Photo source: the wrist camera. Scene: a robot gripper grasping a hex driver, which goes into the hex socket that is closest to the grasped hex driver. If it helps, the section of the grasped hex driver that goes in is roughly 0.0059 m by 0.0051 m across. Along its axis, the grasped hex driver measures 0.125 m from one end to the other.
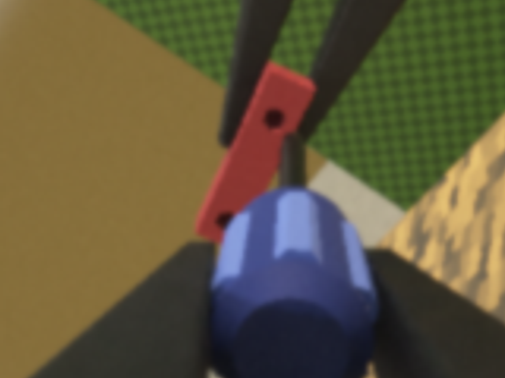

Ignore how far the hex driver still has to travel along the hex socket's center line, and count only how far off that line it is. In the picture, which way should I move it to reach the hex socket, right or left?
left
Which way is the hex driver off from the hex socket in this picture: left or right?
right
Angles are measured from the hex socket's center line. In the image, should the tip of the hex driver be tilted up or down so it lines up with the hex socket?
up
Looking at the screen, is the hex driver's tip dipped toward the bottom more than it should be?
Yes
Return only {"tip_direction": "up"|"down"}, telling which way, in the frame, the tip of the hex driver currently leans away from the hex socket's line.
{"tip_direction": "down"}
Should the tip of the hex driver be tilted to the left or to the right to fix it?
The tip should be tilted to the left.
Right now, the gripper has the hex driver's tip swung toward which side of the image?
Right
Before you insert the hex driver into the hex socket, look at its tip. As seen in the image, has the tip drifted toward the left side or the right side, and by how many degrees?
The right side, 3 degrees
